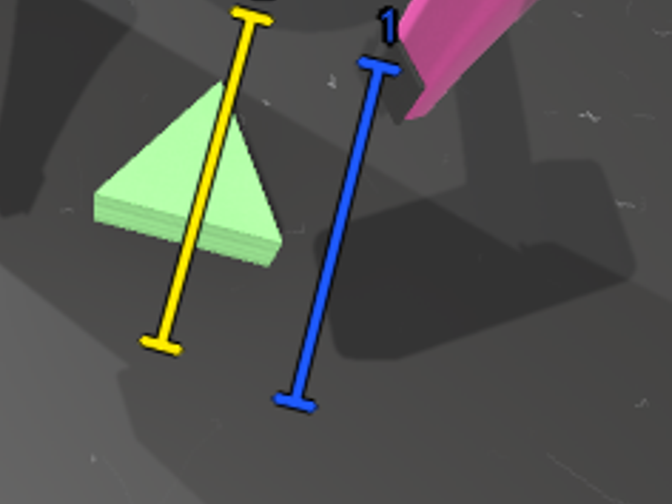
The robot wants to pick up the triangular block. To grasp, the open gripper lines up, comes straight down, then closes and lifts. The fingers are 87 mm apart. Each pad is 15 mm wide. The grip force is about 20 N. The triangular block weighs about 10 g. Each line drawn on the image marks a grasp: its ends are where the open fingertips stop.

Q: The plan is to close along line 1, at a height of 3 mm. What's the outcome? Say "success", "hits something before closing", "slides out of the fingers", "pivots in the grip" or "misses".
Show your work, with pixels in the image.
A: Open fingertips: (294, 402) and (379, 66)
Way in: clear.
Between the pads: nothing. They close 5 mm to the side of it.
Answer: misses
